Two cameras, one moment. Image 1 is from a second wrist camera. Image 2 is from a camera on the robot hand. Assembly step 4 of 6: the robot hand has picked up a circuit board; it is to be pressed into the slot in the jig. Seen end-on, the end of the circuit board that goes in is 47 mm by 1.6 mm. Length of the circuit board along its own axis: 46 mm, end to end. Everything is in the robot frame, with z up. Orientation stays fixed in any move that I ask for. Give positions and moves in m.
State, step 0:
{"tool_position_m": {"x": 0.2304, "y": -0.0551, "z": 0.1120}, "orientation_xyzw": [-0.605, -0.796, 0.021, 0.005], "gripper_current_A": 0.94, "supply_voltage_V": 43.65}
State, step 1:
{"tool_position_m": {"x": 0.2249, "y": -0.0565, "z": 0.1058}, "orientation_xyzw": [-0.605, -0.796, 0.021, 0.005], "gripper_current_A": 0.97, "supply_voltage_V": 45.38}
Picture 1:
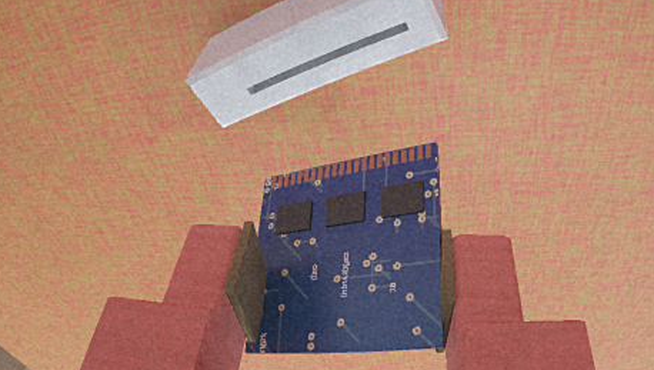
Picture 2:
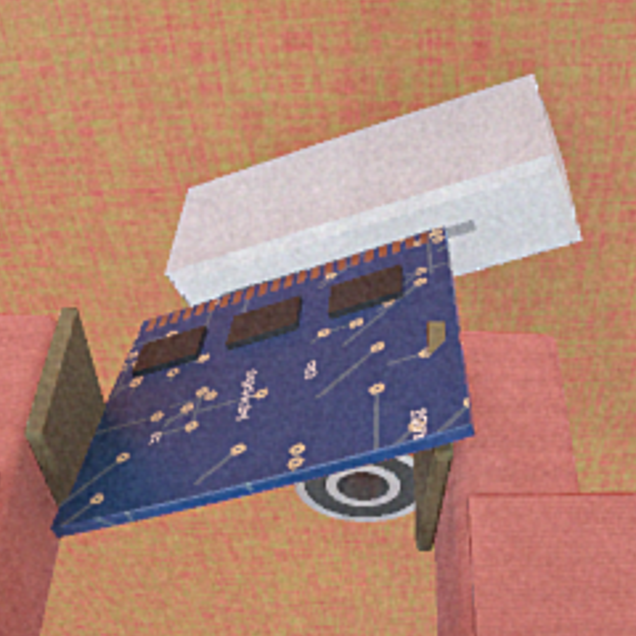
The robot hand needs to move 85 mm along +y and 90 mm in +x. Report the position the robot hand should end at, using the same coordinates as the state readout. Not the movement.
{"x": 0.3149, "y": 0.0285, "z": 0.1058}

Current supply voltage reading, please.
45.38 V

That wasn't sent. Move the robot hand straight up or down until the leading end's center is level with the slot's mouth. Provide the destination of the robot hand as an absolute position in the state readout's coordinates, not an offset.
{"x": 0.2249, "y": -0.0565, "z": 0.0842}
